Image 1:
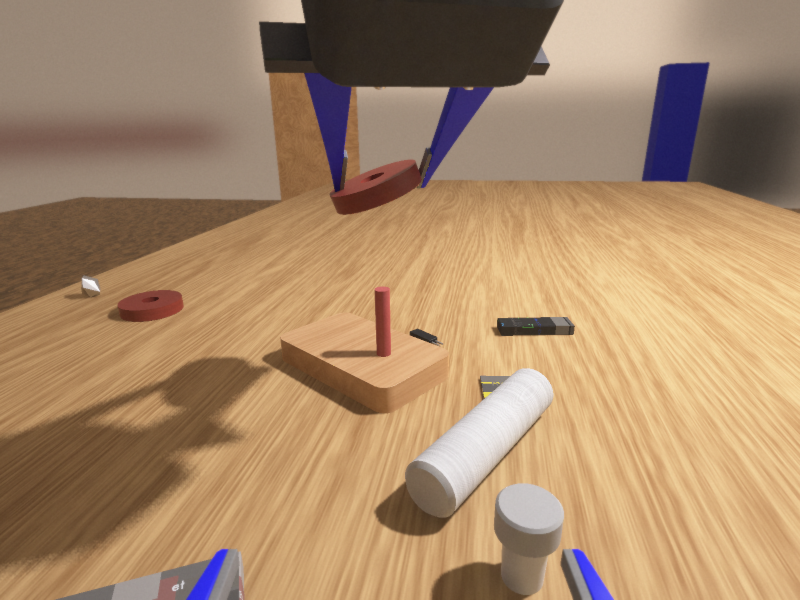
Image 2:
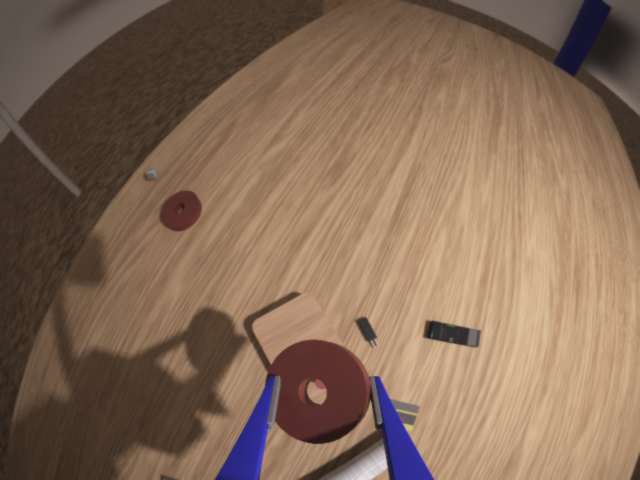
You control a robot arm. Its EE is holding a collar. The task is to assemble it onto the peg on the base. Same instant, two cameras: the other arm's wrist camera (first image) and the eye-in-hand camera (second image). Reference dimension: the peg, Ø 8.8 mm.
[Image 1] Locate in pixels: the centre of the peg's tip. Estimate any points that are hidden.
[382, 289]
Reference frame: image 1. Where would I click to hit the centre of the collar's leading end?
[379, 195]
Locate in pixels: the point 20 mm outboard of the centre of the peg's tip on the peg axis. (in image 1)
[381, 255]
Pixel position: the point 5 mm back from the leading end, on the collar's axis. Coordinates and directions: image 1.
[375, 186]
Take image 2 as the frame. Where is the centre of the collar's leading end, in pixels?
[320, 390]
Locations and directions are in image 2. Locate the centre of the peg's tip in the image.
[321, 382]
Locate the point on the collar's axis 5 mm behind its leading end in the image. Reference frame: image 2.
[316, 391]
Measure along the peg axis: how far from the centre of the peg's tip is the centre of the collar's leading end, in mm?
53 mm
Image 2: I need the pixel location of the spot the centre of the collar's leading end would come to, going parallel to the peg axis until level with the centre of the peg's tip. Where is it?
[321, 382]
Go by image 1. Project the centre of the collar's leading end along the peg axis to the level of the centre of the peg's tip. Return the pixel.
[381, 289]
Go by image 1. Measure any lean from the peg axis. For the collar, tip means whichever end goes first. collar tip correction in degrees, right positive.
-19
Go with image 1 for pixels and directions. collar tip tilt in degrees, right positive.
19
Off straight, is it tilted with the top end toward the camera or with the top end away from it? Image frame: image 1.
Top toward
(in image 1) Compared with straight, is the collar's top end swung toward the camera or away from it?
The top end is swung toward the camera.
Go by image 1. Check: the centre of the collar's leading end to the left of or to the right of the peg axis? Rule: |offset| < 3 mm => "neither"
neither
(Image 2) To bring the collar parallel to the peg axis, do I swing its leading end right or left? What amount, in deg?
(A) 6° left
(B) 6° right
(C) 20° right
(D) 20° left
D
